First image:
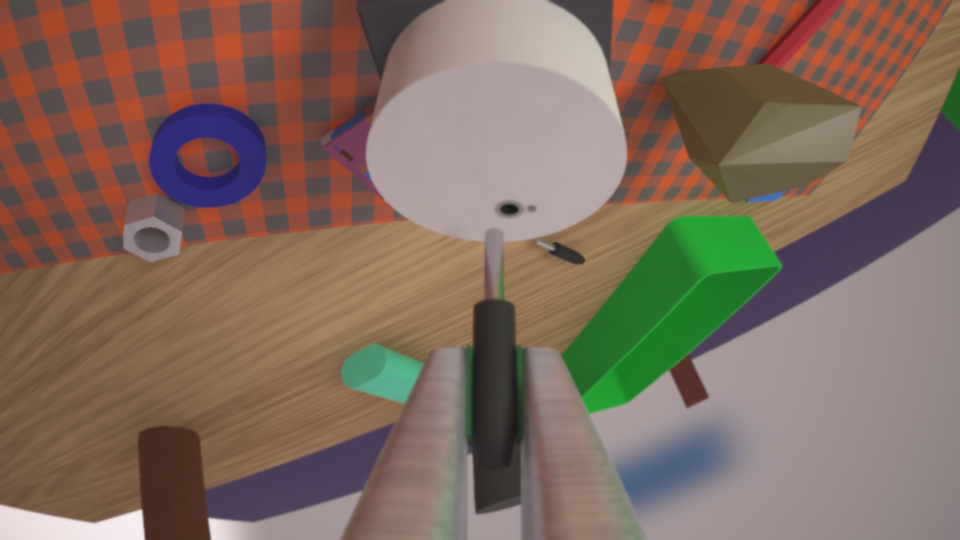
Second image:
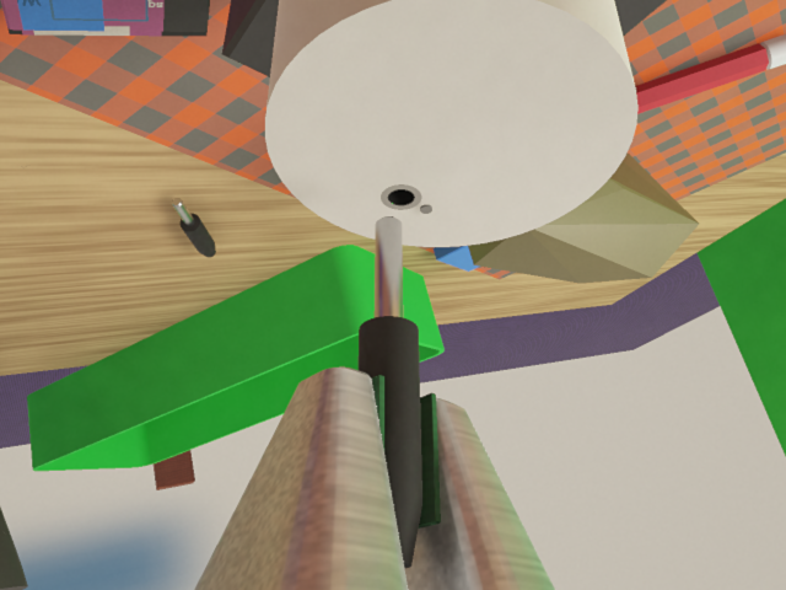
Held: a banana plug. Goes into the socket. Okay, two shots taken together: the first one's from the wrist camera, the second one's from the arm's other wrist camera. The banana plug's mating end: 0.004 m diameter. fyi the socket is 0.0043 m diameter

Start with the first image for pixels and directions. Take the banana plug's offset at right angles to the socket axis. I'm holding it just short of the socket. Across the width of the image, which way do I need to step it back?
To the right.

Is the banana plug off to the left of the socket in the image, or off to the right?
It's off to the left.

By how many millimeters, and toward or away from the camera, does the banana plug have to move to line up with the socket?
0.8 mm away from the camera.
